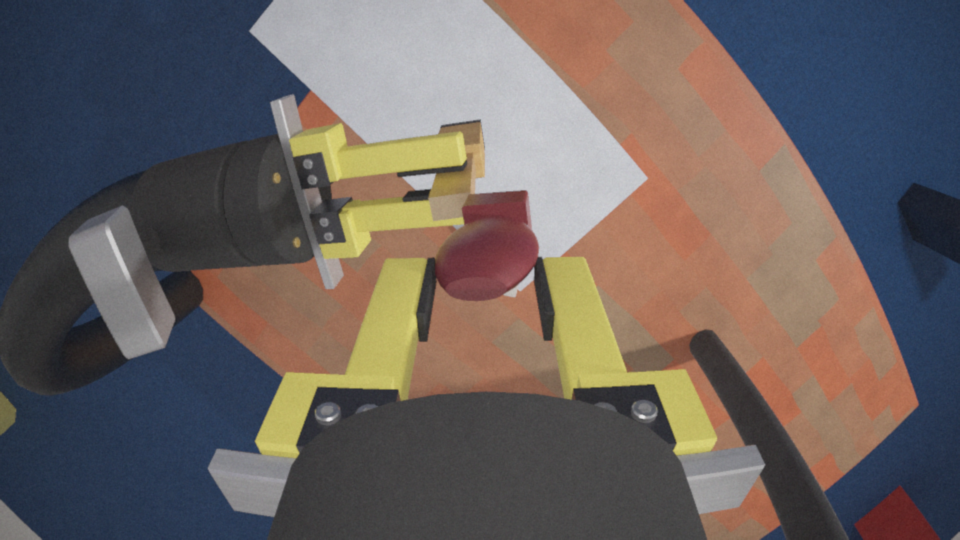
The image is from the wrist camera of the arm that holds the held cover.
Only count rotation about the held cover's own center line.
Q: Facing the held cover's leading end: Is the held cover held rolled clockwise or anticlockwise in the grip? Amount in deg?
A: Clockwise, 7 deg

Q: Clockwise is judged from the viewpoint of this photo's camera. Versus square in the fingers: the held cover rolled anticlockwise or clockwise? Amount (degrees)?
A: Anticlockwise, 7 deg

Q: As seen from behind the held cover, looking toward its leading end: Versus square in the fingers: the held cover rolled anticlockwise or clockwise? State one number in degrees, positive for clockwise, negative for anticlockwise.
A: -7
